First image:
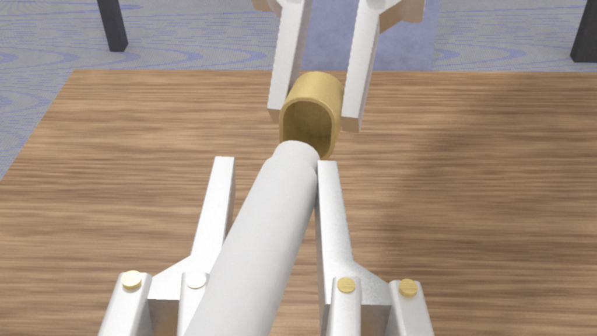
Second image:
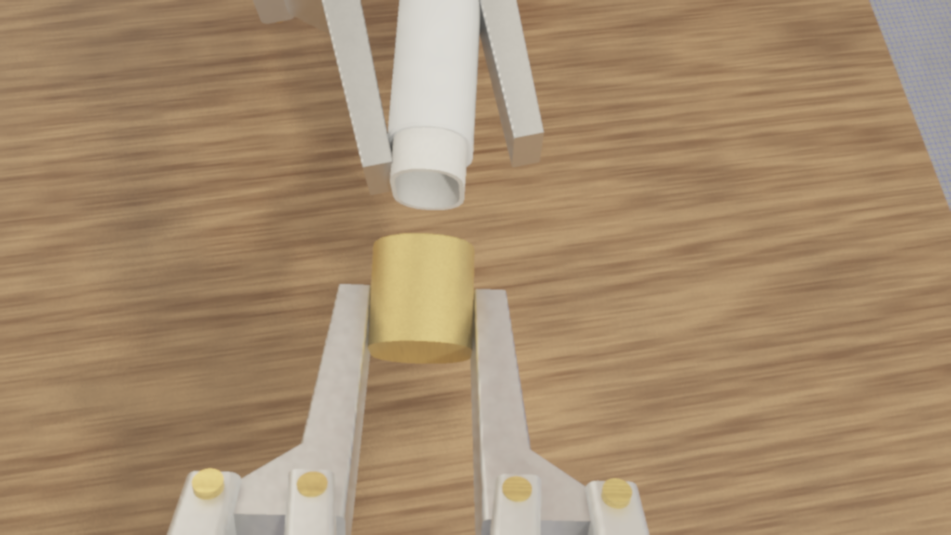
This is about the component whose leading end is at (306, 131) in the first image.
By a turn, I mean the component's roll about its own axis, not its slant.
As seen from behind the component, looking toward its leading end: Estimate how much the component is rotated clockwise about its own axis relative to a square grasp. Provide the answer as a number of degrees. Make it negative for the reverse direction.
-2
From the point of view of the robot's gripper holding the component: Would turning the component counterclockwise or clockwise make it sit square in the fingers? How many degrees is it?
Clockwise, 2°
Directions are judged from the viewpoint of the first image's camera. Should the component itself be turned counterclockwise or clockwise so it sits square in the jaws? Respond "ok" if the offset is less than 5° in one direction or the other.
ok
